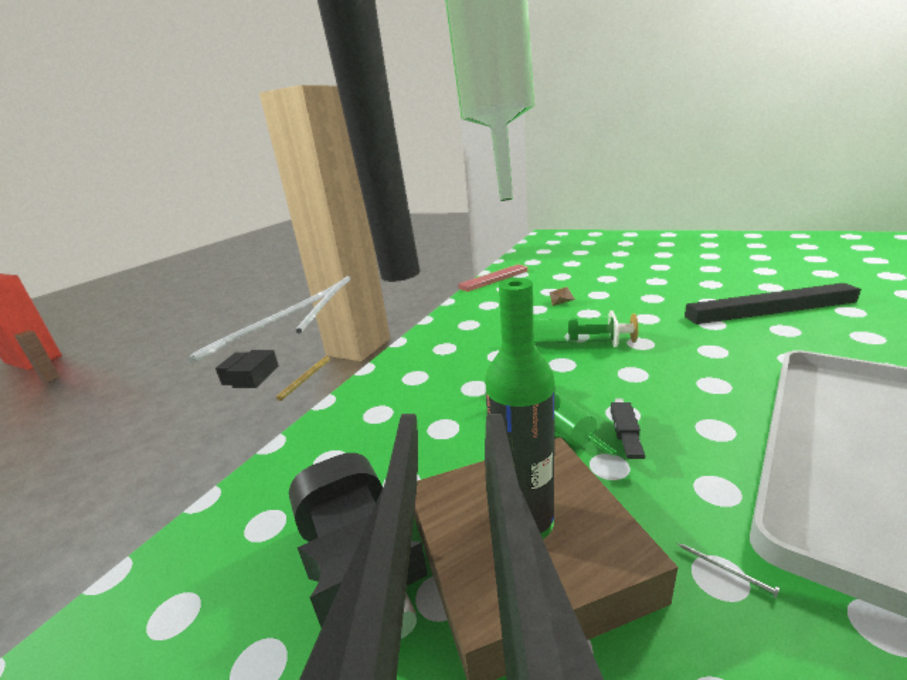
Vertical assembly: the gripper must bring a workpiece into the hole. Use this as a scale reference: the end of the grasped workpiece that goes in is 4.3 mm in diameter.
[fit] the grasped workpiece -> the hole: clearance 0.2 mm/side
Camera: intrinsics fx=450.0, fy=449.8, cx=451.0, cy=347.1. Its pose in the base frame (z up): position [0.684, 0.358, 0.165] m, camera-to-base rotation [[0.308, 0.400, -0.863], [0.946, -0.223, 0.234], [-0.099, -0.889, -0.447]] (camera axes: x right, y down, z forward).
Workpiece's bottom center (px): (506, 199)
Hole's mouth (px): (515, 283)
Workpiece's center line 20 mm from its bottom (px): (498, 118)
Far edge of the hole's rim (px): (515, 281)

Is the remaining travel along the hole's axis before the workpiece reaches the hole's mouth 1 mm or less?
No
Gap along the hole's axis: 25.0 mm
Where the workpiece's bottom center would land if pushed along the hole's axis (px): (510, 286)

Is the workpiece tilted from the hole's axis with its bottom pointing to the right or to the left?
Right

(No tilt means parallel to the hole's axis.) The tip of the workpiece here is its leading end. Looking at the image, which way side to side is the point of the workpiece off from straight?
Right

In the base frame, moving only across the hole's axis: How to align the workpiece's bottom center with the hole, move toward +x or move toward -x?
-x

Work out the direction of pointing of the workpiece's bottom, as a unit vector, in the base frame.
[0.03, 0.05, -1.00]

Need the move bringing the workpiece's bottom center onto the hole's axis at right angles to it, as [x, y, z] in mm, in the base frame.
[-1.4, 2.4, 0.0]

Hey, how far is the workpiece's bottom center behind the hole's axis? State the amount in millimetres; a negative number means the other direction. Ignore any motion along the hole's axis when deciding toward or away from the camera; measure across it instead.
-2.2

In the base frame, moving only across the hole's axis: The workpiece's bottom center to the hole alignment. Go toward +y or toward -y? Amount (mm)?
+y, 2.4 mm

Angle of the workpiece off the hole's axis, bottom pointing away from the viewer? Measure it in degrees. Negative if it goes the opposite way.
0
